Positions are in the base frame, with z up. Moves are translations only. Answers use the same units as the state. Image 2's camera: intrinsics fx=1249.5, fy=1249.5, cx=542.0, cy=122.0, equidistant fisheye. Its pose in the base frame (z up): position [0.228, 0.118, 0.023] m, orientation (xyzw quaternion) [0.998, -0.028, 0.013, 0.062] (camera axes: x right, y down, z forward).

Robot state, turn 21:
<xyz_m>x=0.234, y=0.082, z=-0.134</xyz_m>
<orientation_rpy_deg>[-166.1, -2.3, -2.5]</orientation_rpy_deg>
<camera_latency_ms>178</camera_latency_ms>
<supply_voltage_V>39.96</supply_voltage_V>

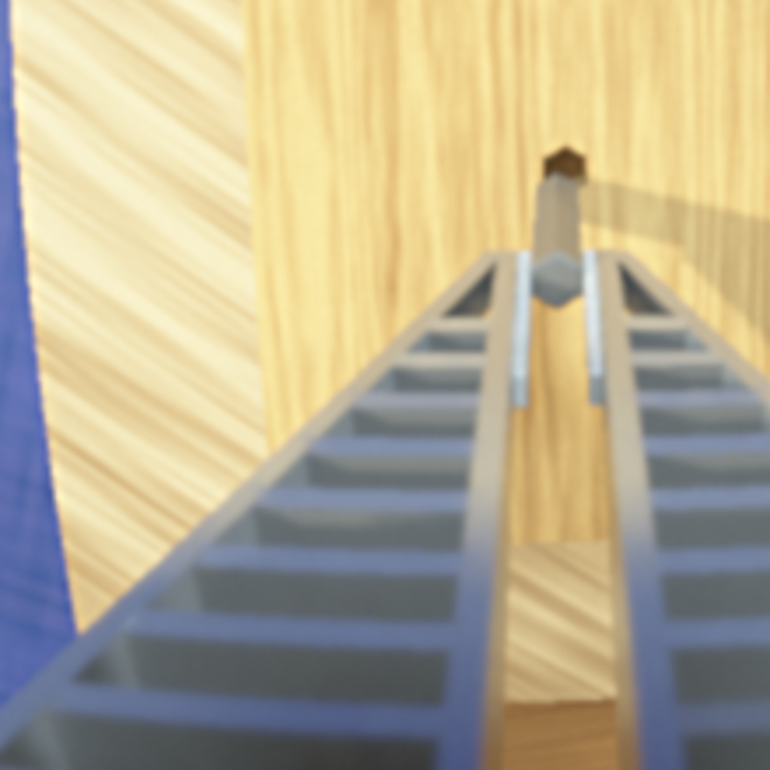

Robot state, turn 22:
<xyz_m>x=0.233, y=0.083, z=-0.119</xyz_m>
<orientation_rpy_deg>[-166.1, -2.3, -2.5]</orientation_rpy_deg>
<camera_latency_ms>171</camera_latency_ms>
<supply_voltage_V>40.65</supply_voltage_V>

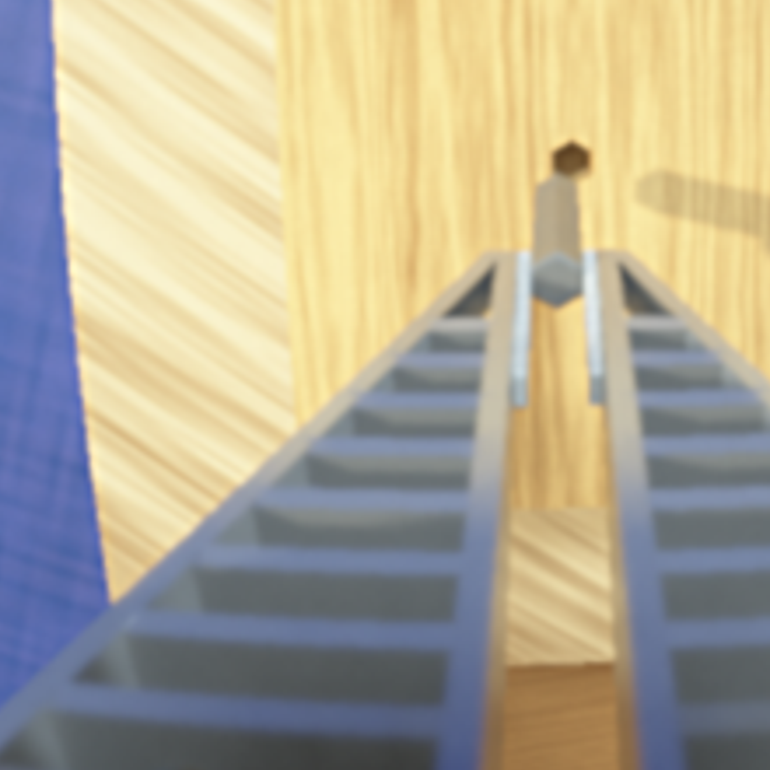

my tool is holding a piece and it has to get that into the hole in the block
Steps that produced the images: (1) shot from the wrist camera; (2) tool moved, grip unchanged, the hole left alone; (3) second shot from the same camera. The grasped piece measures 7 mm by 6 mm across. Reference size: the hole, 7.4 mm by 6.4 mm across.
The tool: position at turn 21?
x=0.234, y=0.082, z=-0.134
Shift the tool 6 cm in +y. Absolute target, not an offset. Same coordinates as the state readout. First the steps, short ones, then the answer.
Now at x=0.233, y=0.083, z=-0.119
Move by x=0.000, y=0.060, z=0.000
x: 0.233 + 0.000 = 0.233
y: 0.083 + 0.060 = 0.143
z: -0.119 + 0.000 = -0.119
Answer: x=0.233, y=0.143, z=-0.119
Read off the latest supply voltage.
40.65 V
